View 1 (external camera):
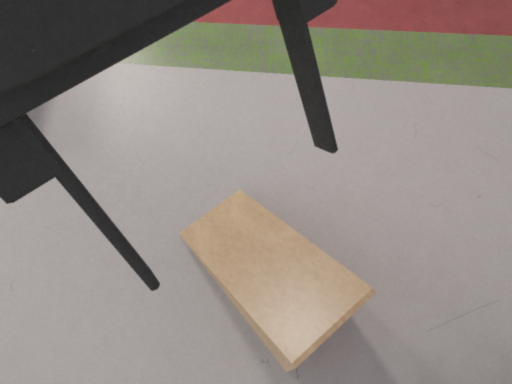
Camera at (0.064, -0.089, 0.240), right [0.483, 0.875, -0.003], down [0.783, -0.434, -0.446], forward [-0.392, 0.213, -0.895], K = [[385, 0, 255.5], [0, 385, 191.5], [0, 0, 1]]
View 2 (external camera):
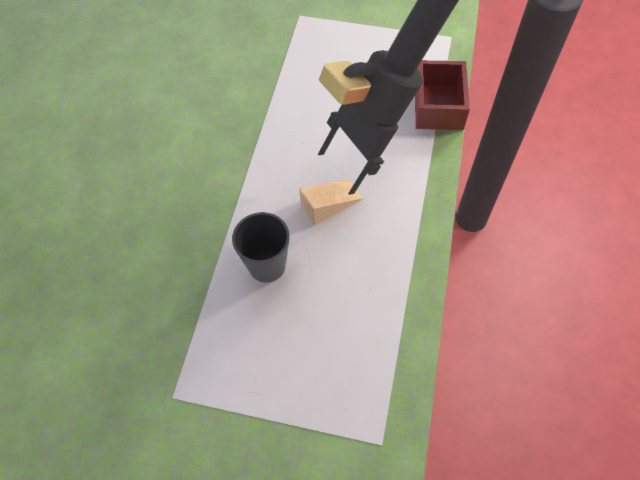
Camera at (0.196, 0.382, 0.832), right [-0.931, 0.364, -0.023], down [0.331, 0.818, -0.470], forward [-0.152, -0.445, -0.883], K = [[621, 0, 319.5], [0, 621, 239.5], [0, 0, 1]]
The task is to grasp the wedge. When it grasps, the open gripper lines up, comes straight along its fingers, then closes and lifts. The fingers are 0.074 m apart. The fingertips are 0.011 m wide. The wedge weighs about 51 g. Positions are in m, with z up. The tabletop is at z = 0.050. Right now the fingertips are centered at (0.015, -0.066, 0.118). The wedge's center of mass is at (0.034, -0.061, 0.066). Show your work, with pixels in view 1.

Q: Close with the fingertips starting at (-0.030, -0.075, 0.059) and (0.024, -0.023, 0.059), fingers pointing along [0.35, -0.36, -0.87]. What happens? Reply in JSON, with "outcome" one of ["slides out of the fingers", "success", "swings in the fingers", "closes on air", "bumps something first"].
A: Open fingertips: (193, 193) and (333, 232)
Their height above the table: 0.009 m
Way in: clear.
The fingers overlap it by 0.006 m from their tips.
They meet a corner or a slope.
That's too steep for friction to hold.
Answer: {"outcome": "slides out of the fingers"}
